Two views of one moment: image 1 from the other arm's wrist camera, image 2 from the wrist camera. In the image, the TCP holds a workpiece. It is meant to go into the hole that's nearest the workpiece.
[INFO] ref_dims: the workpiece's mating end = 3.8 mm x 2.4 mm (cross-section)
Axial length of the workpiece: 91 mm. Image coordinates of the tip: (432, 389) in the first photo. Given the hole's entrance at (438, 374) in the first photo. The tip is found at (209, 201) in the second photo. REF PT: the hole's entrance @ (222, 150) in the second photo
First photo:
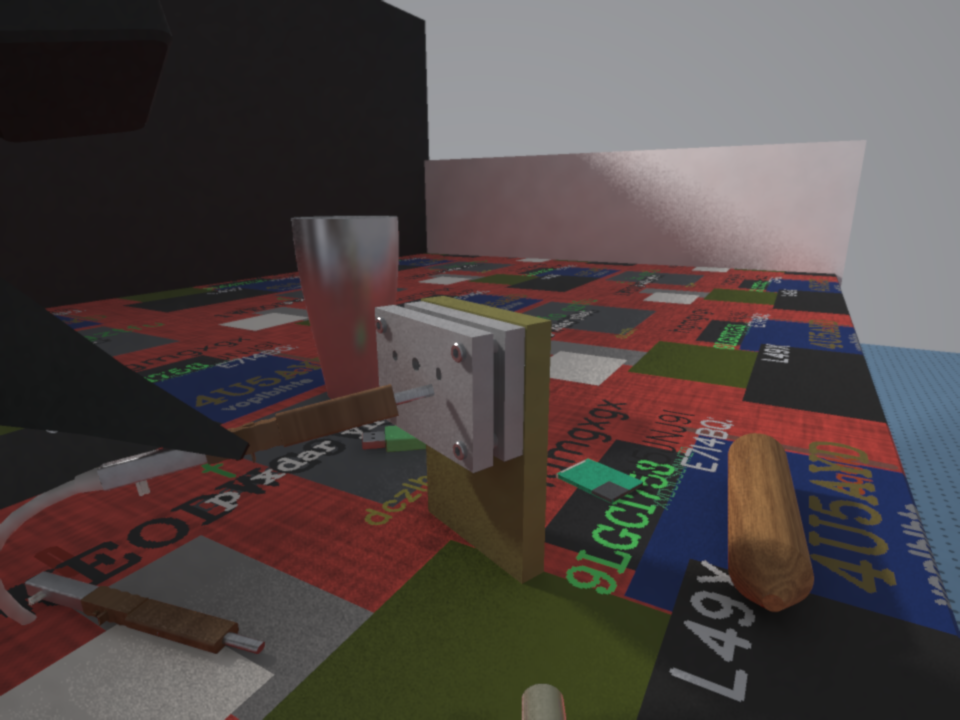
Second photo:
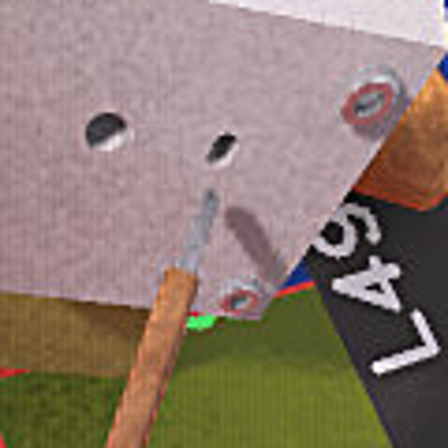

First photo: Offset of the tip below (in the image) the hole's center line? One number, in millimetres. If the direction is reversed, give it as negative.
4.3
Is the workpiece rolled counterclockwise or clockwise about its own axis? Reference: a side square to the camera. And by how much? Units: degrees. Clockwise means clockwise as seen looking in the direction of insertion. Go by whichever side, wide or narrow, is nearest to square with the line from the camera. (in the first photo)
Can't tell exactly from this view: probably between 37.0° clockwise and 0.0°. I'd look again from closer, or from another side.
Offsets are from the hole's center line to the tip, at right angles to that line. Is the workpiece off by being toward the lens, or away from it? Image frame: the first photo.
Away from the lens, 1.5 mm.
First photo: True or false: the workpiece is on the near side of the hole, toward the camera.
False
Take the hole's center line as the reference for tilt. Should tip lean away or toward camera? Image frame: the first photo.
away
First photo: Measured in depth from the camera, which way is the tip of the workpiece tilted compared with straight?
Toward the camera
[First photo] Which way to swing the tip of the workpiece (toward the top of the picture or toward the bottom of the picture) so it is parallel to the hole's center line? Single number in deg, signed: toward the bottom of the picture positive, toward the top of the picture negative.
1.4
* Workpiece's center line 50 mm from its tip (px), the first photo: (265, 434)
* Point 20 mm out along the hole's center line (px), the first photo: (380, 387)
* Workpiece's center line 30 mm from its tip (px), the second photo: (128, 439)
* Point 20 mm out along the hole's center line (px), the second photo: (234, 313)
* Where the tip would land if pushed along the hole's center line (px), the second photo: (208, 183)
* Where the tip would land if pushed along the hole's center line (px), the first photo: (439, 388)
